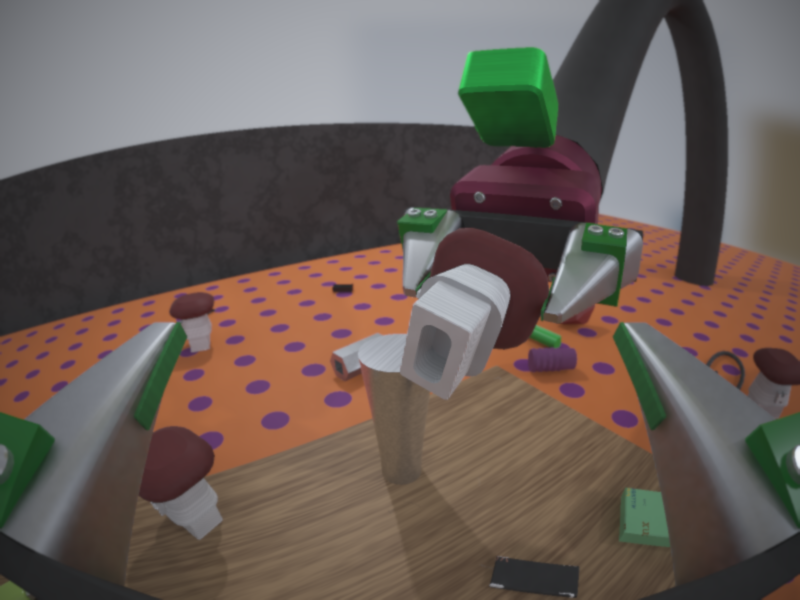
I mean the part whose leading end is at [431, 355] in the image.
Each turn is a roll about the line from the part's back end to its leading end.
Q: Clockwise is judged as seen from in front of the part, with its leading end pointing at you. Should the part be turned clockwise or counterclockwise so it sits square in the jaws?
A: Counterclockwise
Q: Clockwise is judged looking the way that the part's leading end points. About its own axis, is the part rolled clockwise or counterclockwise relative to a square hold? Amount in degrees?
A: 17° counterclockwise
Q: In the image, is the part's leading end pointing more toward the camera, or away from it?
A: Toward
